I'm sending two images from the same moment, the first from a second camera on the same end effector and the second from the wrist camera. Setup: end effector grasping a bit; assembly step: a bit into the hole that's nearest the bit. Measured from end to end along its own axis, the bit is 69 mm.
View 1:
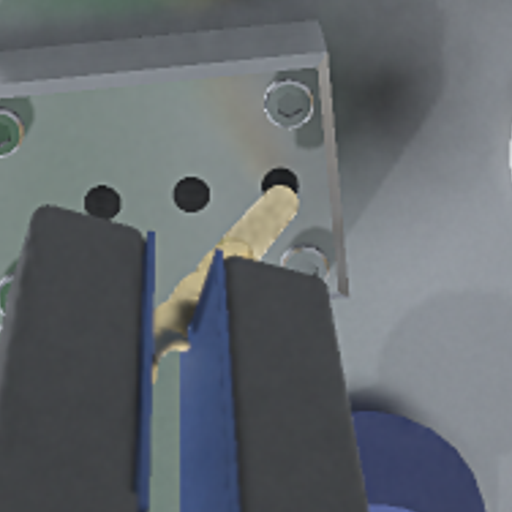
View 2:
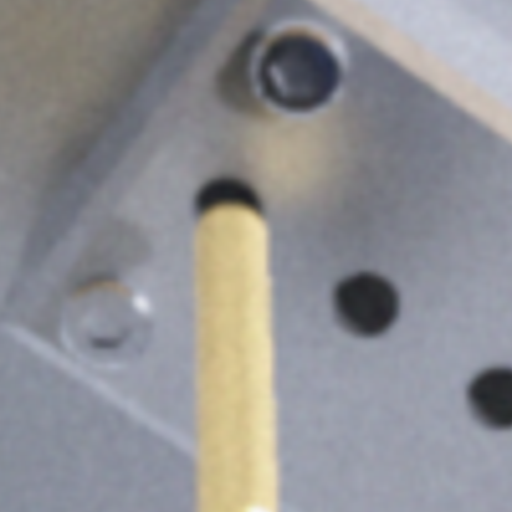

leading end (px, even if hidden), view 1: (280, 203)
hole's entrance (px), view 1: (280, 185)
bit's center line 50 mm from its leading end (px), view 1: (193, 303)
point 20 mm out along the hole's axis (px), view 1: (288, 243)
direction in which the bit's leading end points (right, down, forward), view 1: [0.20, -0.02, 0.98]
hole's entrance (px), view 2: (227, 210)
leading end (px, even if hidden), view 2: (230, 232)
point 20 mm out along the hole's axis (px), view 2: (211, 320)
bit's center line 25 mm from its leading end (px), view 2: (236, 475)
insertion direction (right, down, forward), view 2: [0.02, -0.33, 0.94]
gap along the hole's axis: 5.0 mm
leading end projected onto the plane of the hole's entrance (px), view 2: (234, 206)
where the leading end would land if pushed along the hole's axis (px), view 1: (279, 189)

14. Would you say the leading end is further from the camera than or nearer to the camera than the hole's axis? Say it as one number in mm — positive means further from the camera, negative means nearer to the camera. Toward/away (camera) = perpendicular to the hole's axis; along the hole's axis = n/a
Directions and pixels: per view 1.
0.5

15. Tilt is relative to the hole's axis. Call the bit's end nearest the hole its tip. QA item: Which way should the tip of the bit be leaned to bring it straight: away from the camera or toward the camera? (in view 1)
The tip should be leaned 10.4° toward the camera.

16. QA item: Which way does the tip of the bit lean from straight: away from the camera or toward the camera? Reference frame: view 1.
The tip leans 10.4° away from the camera.

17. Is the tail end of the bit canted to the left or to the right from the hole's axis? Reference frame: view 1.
left

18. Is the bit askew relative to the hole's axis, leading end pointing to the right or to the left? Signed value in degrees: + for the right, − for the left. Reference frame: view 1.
11.0
